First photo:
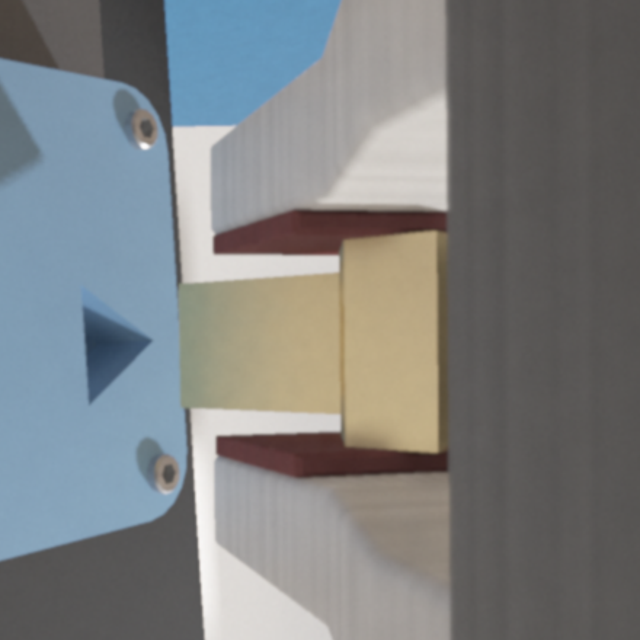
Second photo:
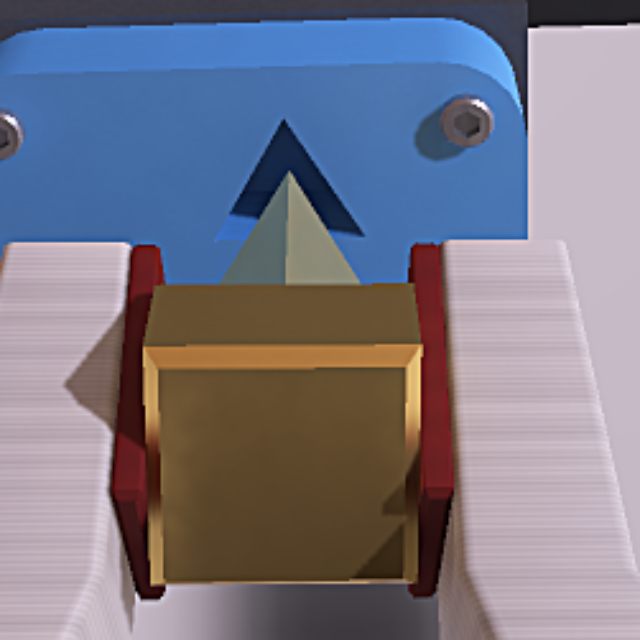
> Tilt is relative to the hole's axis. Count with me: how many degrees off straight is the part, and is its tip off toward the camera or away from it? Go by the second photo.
2 degrees, away from the camera.
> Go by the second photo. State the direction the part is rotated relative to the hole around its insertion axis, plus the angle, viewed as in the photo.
clockwise, 2°
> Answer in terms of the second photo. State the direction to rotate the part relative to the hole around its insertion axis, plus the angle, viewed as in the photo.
counterclockwise, 2°
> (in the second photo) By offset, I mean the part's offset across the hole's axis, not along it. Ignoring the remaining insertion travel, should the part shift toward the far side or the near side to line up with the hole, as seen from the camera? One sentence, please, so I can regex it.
It should shift toward the far side.
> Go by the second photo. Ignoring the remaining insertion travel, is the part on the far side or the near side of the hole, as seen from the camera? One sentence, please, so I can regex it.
It is on the near side.
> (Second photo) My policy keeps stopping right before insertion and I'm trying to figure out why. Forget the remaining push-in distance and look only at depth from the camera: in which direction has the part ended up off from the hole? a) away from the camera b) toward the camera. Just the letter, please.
b
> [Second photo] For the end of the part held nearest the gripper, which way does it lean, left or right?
right
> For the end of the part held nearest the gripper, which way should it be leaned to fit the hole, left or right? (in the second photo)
left
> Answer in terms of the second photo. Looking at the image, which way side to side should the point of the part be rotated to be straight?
Right
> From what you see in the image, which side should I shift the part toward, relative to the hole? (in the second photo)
The left
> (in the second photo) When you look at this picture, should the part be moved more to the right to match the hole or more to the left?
left
